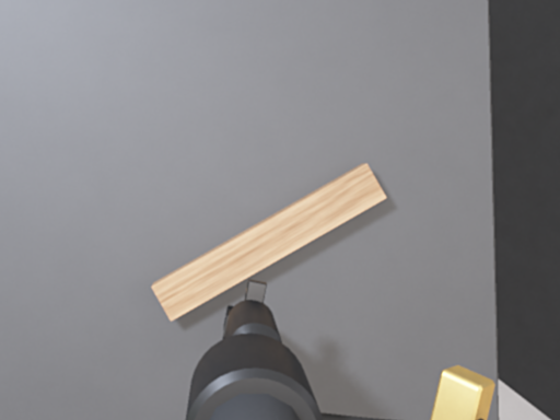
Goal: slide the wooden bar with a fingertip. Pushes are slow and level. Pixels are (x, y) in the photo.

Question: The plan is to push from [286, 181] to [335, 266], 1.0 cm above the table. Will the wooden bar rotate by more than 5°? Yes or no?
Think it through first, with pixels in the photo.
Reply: In the photo, it goes mostly down.
The center of mass is at [268, 240].
The push's line passes right of the center of mass.
Pushing down, right of the center of mass, turns it clockwise.
Answer: Yes
